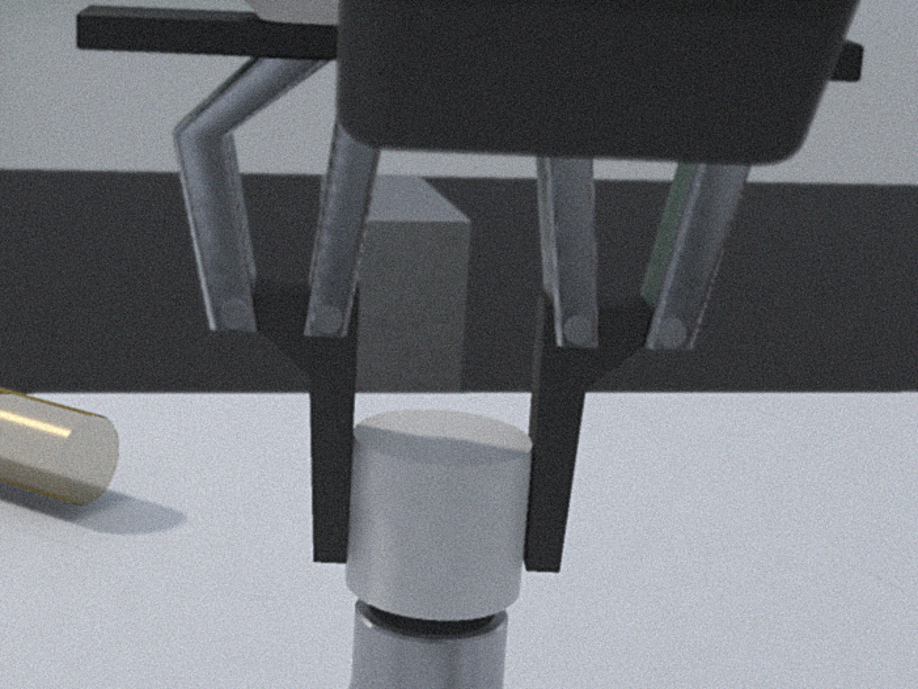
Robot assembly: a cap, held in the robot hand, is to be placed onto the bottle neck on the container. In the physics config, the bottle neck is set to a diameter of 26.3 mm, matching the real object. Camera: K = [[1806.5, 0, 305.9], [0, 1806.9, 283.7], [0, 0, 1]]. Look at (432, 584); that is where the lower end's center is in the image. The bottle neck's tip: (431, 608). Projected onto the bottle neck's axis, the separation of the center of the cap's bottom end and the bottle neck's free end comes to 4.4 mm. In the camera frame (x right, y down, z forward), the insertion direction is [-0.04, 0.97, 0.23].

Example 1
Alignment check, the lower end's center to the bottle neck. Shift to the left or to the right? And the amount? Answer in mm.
0 mm
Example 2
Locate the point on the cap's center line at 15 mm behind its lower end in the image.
(437, 501)
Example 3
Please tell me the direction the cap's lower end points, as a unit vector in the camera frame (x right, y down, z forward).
[-0.05, 0.97, 0.23]
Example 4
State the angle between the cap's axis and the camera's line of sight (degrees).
67
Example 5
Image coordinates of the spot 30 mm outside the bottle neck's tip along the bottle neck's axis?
(442, 441)
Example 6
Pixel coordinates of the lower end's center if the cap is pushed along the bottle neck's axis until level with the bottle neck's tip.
(430, 608)
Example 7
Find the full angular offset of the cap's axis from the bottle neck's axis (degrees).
0
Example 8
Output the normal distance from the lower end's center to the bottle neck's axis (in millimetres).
0
